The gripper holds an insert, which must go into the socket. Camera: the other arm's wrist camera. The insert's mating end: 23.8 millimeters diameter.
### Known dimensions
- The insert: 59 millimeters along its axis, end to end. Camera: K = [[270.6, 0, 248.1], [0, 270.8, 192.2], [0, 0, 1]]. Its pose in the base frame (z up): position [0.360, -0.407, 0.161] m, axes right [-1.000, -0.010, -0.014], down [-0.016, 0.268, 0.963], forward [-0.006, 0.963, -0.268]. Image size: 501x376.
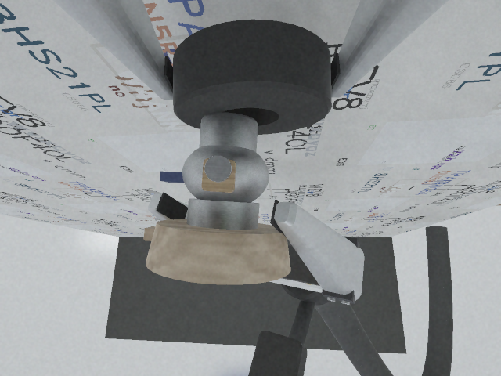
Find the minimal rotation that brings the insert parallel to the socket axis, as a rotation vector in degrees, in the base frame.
[0, -5, 1]
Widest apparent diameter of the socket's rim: 62 px
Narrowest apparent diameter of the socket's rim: 19 px
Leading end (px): (229, 121)
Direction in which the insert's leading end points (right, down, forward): [0.07, -1.00, 0.02]
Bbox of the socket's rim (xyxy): [216, 107, 279, 126]
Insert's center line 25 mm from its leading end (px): (225, 180)
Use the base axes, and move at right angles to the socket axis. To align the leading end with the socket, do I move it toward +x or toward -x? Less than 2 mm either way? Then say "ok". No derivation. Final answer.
-x
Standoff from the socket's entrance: 1 mm
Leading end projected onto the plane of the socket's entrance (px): (229, 118)
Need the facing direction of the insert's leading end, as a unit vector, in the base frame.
[-0.05, -0.24, -0.97]
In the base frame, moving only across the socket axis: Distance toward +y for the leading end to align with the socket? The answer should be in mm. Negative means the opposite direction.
0
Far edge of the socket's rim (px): (247, 126)
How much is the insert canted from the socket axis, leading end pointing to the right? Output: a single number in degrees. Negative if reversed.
5
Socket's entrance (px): (248, 118)
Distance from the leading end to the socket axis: 8 mm
